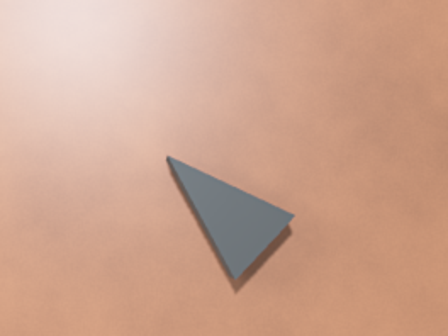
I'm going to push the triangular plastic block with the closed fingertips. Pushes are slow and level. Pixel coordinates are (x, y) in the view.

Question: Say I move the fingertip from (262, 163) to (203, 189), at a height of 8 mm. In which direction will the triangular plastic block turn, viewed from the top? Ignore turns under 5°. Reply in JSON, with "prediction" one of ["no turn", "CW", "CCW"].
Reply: {"prediction": "CCW"}
